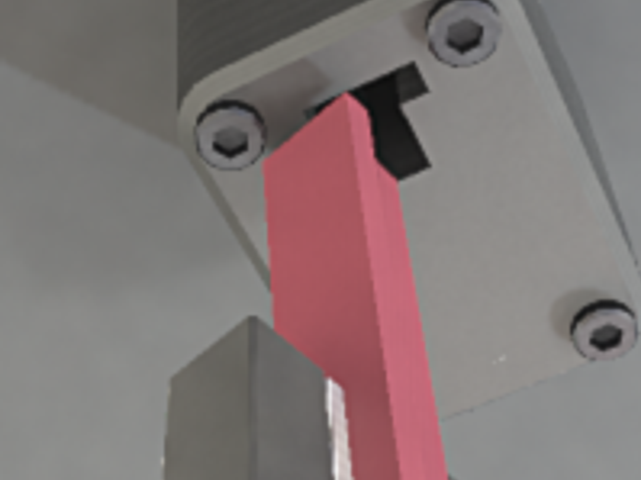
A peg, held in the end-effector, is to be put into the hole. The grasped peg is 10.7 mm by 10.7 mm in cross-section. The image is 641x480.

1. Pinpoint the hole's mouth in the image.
[382, 133]
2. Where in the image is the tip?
[341, 161]
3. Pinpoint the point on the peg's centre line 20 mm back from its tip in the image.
[357, 283]
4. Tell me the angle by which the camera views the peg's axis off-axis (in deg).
32
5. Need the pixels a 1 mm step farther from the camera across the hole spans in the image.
9.0
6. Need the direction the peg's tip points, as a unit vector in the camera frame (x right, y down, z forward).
[-0.01, -0.65, 0.76]
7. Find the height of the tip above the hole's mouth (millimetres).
2.2
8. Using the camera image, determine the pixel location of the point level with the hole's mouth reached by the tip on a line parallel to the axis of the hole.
[339, 150]
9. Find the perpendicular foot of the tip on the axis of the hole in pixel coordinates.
[384, 144]
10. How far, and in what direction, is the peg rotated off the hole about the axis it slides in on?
17 degrees counterclockwise
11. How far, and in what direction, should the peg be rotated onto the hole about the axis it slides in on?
17 degrees clockwise
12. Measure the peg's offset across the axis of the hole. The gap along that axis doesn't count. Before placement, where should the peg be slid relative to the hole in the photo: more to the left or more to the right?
It should be slid more to the right.
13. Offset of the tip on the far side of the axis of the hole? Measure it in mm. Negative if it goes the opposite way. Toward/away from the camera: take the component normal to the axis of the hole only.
+1.1
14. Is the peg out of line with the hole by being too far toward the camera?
No
